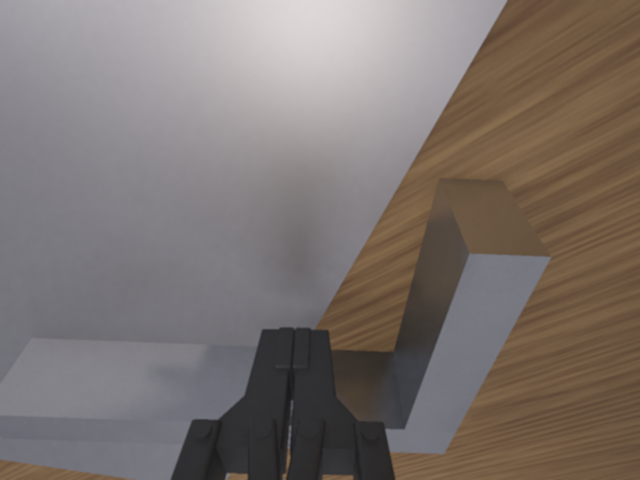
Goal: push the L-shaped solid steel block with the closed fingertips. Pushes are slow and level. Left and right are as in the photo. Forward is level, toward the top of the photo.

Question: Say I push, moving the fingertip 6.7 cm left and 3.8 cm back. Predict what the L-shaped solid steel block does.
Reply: It slides, and turns counterclockwise by about 10° (seen from above).

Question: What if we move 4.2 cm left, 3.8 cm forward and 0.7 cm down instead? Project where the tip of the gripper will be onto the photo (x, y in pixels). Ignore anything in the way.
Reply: (145, 239)

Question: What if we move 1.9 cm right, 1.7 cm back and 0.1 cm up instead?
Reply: (350, 378)

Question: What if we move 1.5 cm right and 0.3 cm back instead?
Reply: (340, 351)

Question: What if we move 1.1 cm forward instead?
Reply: (295, 323)

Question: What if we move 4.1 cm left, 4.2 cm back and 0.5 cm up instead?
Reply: (193, 419)

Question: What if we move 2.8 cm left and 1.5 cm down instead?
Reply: (219, 308)
